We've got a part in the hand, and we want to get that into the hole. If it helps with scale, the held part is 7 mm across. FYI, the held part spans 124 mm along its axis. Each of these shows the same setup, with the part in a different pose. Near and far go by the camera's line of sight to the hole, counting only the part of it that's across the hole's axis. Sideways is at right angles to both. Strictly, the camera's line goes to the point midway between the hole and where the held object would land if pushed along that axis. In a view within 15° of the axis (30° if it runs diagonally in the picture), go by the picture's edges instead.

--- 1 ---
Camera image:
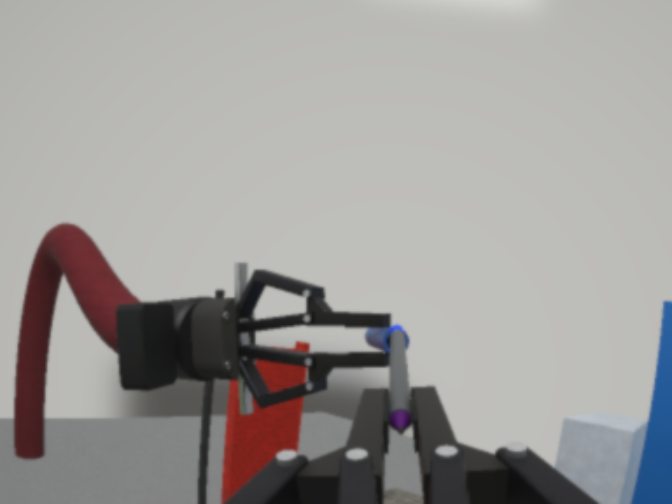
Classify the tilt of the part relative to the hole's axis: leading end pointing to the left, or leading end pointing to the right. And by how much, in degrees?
right, 13.5°
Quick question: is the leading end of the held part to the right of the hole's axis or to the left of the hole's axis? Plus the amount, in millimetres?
left, 1.1 mm
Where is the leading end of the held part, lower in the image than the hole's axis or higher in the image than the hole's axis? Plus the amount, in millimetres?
higher, 6.1 mm
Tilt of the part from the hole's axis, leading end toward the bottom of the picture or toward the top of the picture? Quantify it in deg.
up, 10.4°
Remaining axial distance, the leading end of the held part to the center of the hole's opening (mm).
Can't tell exactly from nearly end-on: roughly 0 to 12 mm. A look from the side would help.

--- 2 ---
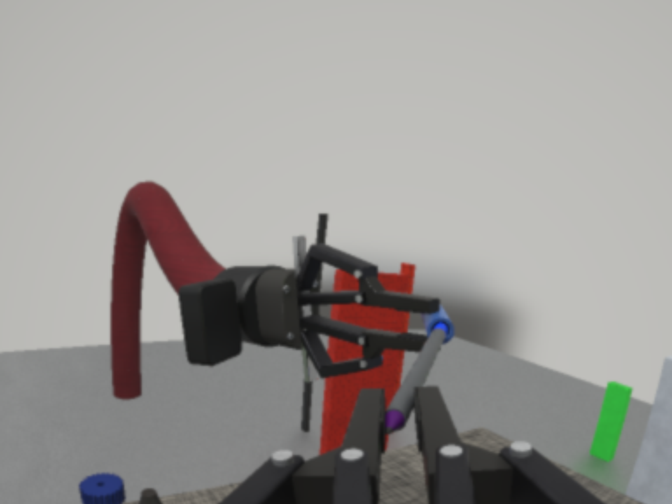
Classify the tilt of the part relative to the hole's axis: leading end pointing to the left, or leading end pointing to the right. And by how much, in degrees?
right, 12.3°
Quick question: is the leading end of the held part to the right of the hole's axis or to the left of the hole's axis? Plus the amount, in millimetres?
left, 0.1 mm
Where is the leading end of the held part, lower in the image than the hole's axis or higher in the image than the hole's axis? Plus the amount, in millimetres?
higher, 1.7 mm
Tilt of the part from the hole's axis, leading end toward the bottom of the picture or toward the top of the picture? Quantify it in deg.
up, 0.8°
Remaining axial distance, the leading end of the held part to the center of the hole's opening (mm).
Can't tell exactly from nearly end-on: roughly 0 to 9 mm. A look from the side would help.

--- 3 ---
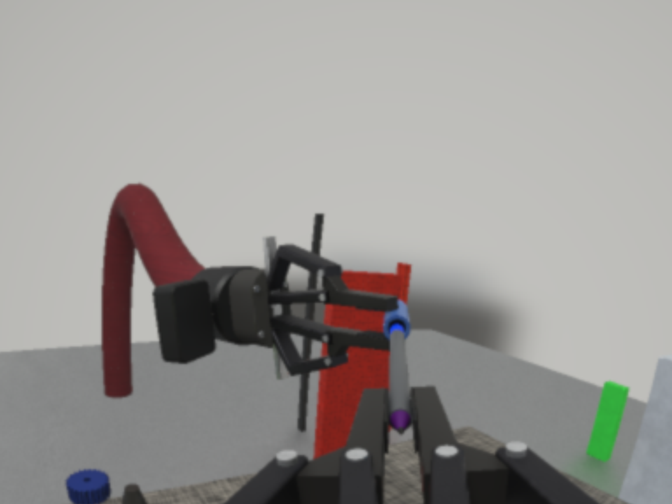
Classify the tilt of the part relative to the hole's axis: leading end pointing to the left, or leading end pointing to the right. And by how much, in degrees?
0.0°
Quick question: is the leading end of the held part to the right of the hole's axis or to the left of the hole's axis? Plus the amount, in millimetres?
0.0 mm
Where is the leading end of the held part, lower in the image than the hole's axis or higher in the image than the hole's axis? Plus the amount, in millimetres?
0.0 mm
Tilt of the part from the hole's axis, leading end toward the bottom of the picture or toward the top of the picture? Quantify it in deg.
0.0°
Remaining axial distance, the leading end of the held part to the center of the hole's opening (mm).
Can't tell exactly from nearly end-on: roughly 0 to 11 mm. A look from the side would help.

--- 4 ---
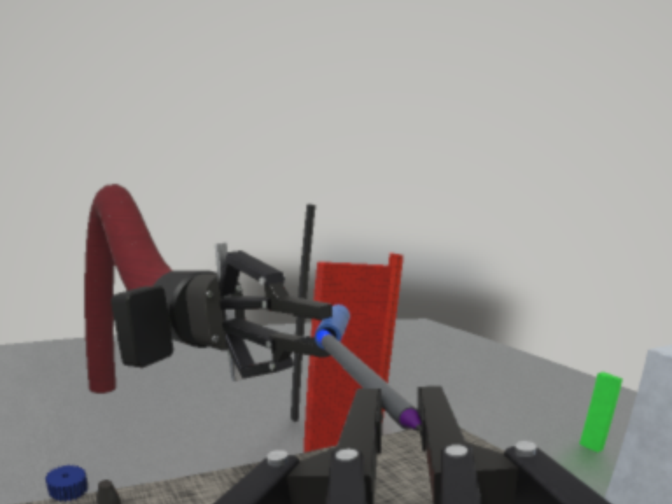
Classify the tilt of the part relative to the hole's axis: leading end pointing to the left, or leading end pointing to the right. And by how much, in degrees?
left, 16.7°
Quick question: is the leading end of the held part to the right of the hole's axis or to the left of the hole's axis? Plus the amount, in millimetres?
left, 2.5 mm
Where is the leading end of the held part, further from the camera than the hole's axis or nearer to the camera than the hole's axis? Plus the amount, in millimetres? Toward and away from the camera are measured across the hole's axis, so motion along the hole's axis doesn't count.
nearer, 2.9 mm
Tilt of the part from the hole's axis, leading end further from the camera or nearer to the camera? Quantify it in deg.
further, 12.2°
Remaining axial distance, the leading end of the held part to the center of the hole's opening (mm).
Can't tell exactly at this size: roughly 0 to 19 mm. A closer look would settle it.

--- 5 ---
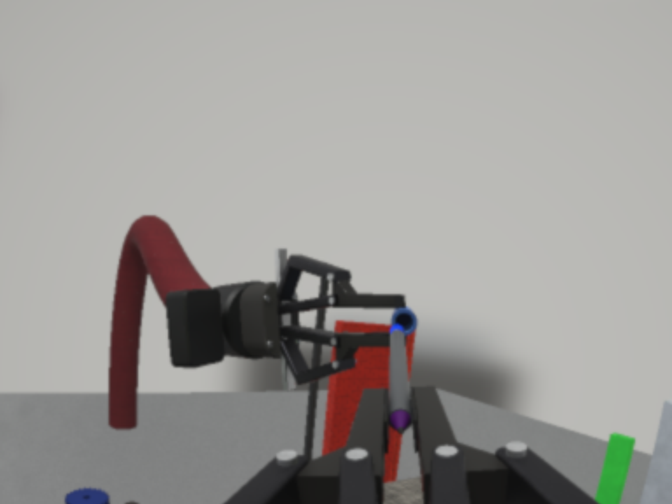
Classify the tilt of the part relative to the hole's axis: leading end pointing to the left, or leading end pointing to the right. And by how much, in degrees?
left, 0.7°
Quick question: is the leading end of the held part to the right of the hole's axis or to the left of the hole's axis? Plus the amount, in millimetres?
left, 3.8 mm
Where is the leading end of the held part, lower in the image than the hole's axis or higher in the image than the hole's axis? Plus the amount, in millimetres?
lower, 3.6 mm
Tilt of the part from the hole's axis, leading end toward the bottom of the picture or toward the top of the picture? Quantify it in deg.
up, 7.6°
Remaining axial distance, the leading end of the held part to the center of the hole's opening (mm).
Can't tell exactly from nearly end-on: roughly 0 to 18 mm. A look from the side would help.

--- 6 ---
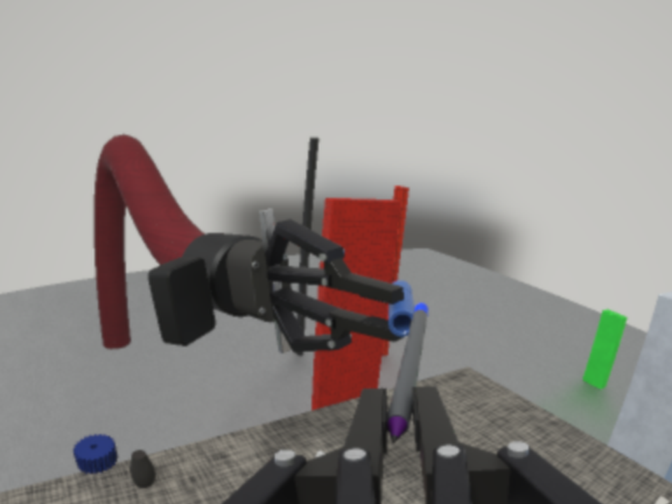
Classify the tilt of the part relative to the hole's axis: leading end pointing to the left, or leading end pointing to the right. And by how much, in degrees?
right, 6.6°
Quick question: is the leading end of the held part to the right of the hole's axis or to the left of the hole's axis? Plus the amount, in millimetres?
right, 10.6 mm
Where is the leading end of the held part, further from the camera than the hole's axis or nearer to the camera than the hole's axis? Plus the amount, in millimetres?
nearer, 7.2 mm
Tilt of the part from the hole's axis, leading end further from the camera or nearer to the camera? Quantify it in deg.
further, 4.5°
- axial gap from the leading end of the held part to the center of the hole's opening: 0.8 mm

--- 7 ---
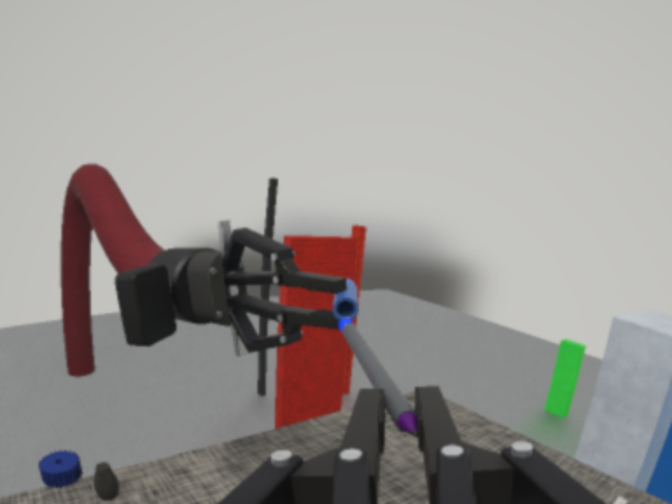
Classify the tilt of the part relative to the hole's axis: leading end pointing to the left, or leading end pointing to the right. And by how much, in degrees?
left, 9.0°
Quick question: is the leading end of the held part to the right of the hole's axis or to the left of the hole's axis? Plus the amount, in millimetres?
left, 0.2 mm
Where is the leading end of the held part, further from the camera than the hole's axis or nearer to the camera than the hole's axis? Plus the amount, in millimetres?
further, 0.4 mm
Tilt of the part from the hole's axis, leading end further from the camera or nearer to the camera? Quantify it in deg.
further, 2.8°
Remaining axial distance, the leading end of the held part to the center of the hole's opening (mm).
Can't tell exactly from nearly end-on: roughly 7 to 34 mm. A look from the side would help.

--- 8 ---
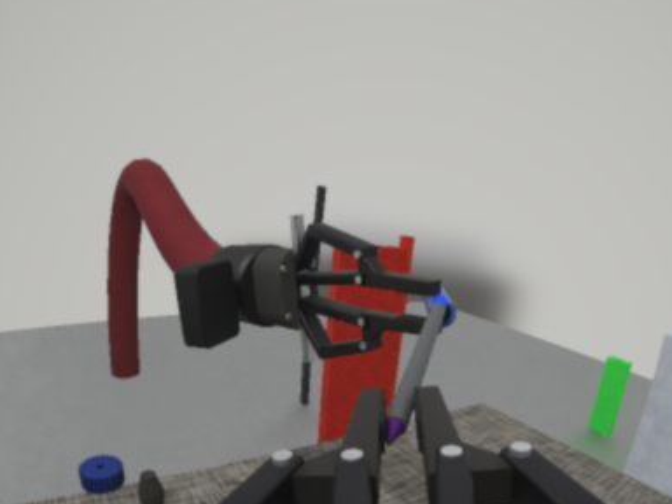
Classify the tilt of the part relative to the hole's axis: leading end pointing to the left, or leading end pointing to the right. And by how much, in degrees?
right, 12.0°
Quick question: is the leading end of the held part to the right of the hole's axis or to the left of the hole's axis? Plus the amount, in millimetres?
left, 0.9 mm
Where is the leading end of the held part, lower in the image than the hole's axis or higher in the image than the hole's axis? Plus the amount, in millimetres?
higher, 7.1 mm
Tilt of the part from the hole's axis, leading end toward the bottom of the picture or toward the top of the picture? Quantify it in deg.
up, 6.0°
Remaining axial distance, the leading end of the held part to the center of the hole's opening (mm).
Can't tell exactly at this size: roughly 0 to 6 mm. A closer look would settle it.
